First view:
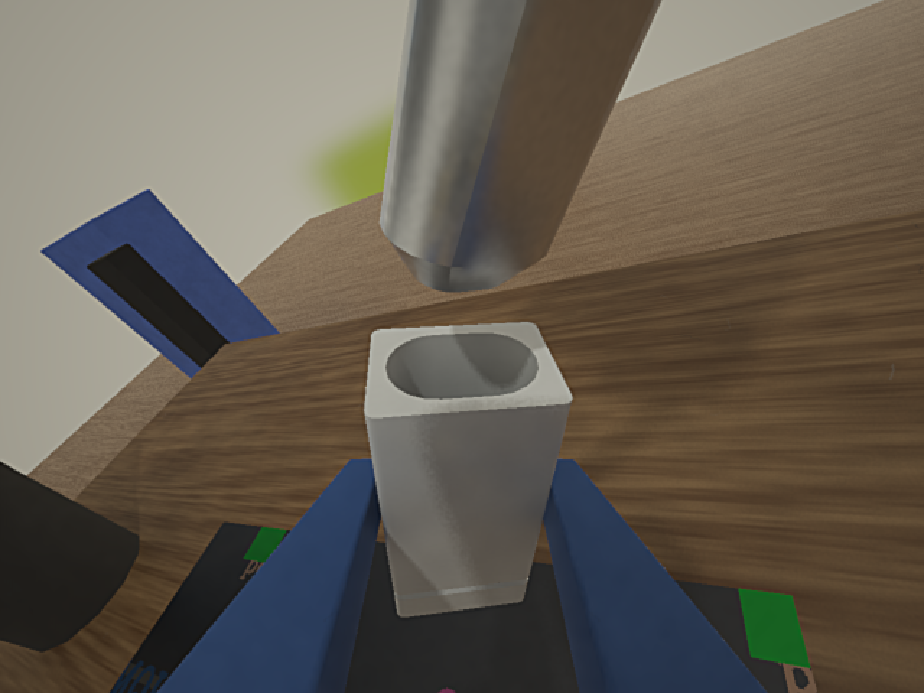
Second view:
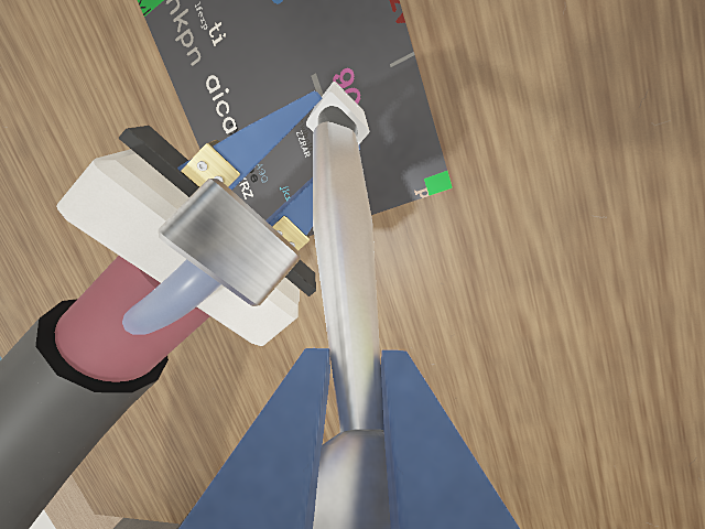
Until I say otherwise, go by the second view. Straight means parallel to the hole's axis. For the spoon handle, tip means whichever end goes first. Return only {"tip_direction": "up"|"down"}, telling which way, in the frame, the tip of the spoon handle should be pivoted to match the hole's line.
{"tip_direction": "down"}

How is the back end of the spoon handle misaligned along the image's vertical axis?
Tilted down

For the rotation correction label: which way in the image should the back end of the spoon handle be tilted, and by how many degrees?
Left, 4°

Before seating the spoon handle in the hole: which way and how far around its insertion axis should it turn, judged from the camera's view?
clockwise 22°

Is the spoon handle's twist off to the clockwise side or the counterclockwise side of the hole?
counterclockwise

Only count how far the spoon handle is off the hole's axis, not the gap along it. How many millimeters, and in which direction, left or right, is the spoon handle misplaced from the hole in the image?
0.9 mm, left

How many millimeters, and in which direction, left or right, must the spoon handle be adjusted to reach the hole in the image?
0.9 mm, right

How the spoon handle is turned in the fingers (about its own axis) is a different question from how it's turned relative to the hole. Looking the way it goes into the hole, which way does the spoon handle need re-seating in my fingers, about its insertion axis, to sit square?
Counterclockwise
